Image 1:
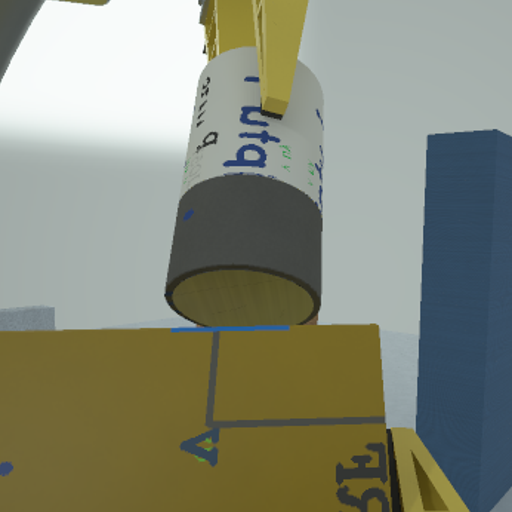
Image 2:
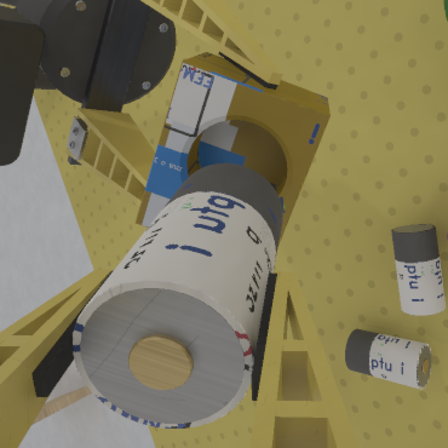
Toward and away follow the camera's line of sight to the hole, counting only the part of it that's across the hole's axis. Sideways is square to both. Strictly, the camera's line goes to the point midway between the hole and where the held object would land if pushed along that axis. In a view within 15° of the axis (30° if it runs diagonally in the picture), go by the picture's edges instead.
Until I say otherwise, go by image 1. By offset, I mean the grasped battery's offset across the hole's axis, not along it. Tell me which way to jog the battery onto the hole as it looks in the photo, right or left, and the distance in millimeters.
Left, 7 millimeters

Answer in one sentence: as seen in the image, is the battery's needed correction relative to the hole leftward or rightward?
Its needed correction is leftward.

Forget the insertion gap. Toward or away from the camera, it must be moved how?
Toward the camera
